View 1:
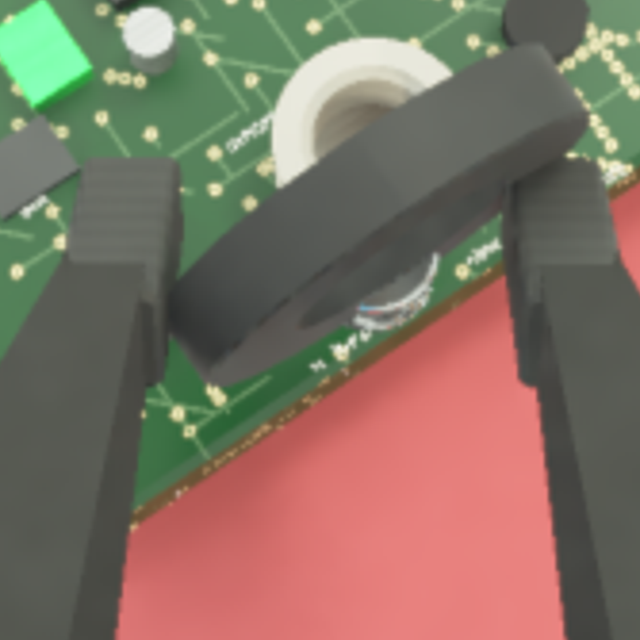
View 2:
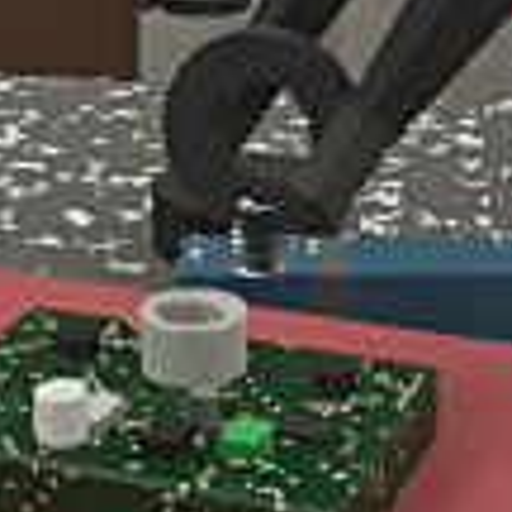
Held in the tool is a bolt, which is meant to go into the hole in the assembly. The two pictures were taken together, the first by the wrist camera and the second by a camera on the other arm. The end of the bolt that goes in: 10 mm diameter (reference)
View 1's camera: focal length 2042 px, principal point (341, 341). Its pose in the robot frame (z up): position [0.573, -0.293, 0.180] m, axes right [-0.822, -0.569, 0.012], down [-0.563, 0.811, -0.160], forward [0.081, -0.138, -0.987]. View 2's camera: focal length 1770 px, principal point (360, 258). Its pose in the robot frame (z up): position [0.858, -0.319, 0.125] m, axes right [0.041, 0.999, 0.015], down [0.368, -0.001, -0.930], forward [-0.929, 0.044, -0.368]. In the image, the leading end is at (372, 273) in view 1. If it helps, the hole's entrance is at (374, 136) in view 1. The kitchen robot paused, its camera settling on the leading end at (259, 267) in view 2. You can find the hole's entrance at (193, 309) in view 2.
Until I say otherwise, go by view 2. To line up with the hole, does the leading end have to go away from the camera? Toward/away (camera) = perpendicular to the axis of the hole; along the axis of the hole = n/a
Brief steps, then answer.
View 2: leading end at (259, 267), hole at (193, 309)
View 1: leading end at (372, 273), hole at (374, 136)
Let g be the gap along the axis, d the offset away from view 2's camera, and s the offset to the right in view 2
s ≈ 10.8 mm
In view 2 it looks 6.5 mm out along the axis: 0.92 g + 0.39 d - 0.01 s = 6.5
In view 1 it looks 1.1 mm across the axis (right is positive): 0.89 d - 0.45 s = 1.1
Solving: g = 4.3 mm, d = 6.7 mm
So: no

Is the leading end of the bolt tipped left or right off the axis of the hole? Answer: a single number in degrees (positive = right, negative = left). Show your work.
Leading end at (259, 267)
30 mm back along its center line: (265, 89)
If it were straight, that would be at (258, 90)
The difference has a component of 6.6 px right
At about 6.32 px/mm, that's 6.6 / 6.32 = 1.0 mm
Its back end leans asin(1.0 / 30) = 2° that way, so its leading end points left
So: -2

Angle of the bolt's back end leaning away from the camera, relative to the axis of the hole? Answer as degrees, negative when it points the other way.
0
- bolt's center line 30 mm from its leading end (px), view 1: (379, 202)
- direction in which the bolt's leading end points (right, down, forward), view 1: [0.00, 0.13, 0.99]
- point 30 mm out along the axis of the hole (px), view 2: (189, 130)
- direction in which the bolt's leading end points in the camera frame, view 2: [-0.05, 0.93, 0.36]
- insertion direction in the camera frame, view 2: [-0.02, 0.93, 0.37]
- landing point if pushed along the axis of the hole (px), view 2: (259, 292)
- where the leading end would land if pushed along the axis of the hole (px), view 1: (370, 283)
